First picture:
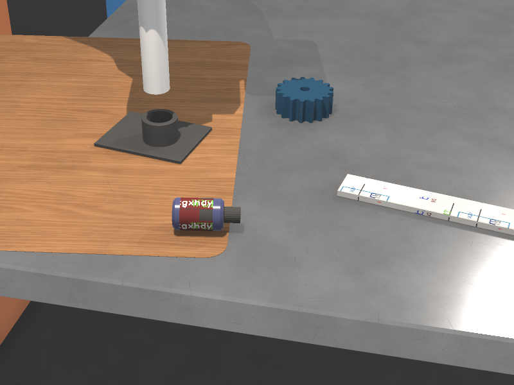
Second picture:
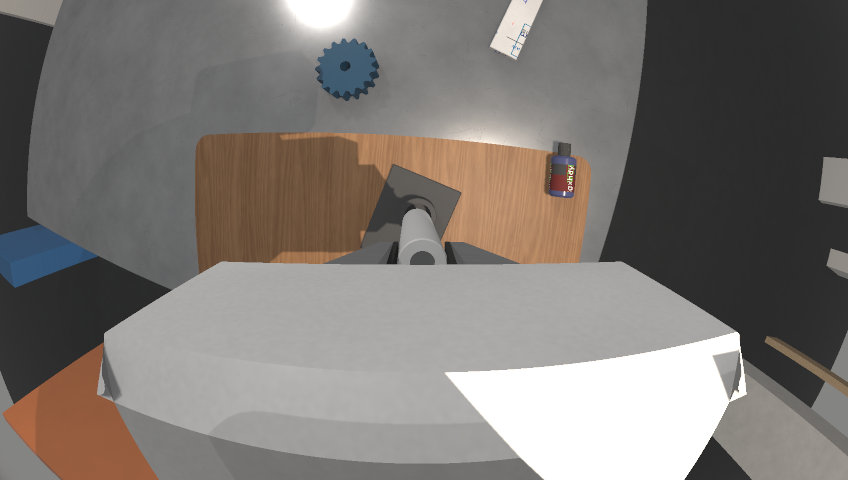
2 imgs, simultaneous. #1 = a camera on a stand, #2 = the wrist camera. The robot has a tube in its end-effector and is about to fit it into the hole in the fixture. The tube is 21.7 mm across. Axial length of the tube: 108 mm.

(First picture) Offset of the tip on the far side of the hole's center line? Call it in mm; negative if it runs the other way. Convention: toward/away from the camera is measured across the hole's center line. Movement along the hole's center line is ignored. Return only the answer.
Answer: 0.4
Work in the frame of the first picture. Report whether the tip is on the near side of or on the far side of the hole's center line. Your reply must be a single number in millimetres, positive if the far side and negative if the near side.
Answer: 0.4
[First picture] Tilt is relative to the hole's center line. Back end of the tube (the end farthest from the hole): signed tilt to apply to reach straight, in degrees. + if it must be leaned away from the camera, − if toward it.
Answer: 2°
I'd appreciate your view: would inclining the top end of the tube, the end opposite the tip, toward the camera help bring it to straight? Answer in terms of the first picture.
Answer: No
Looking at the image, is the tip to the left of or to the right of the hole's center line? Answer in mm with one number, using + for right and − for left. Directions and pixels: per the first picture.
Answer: -1.1
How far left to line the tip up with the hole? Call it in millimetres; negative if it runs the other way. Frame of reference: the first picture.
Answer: -1.1
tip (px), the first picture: (156, 88)
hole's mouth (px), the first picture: (159, 116)
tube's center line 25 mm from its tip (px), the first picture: (155, 60)
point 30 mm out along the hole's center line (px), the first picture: (157, 84)
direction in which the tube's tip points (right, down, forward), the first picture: [-0.02, 0.82, 0.57]
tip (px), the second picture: (416, 223)
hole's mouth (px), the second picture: (417, 216)
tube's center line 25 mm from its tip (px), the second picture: (417, 229)
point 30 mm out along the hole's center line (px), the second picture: (417, 222)
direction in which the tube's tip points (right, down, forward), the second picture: [-0.04, -0.20, 0.98]
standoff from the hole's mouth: 26.1 mm
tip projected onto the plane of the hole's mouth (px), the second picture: (417, 218)
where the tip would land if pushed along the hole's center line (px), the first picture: (158, 116)
